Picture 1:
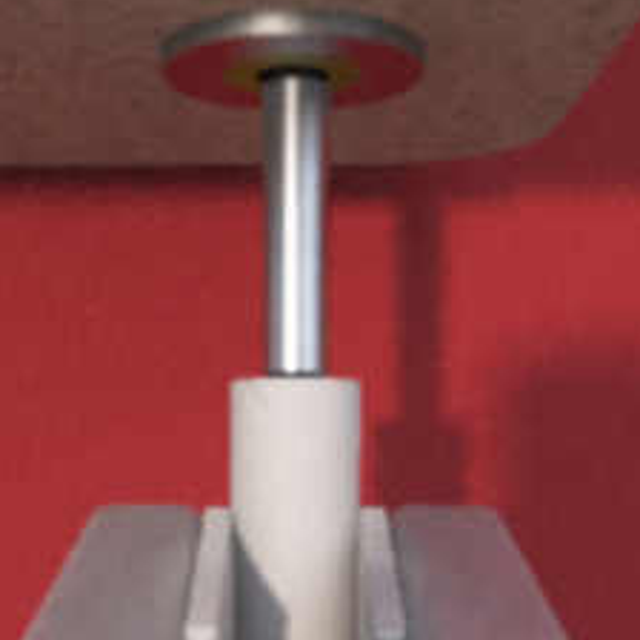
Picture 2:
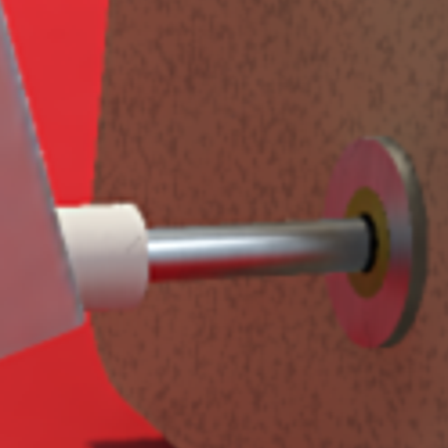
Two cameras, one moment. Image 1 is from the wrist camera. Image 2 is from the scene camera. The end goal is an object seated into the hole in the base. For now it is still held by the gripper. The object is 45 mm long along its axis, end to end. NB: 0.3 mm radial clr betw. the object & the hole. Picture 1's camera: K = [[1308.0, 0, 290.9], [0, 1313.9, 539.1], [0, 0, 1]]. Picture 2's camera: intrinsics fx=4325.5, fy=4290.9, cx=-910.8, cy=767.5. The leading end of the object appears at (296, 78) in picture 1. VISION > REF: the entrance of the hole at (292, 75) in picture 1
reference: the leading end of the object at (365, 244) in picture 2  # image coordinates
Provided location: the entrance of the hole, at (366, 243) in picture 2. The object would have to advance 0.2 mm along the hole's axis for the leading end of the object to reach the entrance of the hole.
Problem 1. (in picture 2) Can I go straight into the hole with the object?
Yes. It's lined up and straight, so push it straight in.
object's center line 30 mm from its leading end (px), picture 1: (295, 581)
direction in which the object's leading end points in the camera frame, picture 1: [0.00, -1.00, -0.06]
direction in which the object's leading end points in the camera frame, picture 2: [0.99, -0.07, 0.12]
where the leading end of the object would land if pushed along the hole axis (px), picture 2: (367, 244)
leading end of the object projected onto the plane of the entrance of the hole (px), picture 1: (296, 75)
